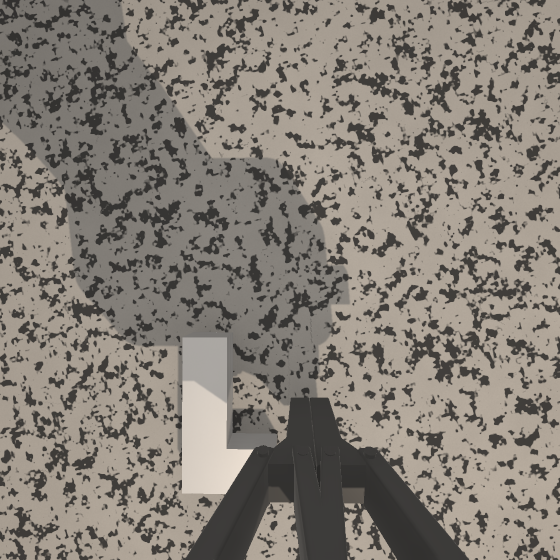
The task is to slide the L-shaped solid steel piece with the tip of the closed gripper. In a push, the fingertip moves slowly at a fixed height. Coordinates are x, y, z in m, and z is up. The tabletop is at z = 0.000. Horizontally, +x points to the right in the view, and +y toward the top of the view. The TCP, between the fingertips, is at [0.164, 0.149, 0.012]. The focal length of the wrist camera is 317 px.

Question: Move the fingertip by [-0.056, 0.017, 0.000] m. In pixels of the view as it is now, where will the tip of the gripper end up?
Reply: [199, 379]

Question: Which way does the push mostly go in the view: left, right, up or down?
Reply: left

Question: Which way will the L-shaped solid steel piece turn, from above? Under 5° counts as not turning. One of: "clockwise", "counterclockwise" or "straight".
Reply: counterclockwise

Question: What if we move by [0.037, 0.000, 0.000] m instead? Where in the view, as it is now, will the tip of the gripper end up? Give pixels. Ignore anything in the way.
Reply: [383, 414]

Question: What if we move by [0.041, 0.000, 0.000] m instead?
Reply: [392, 414]
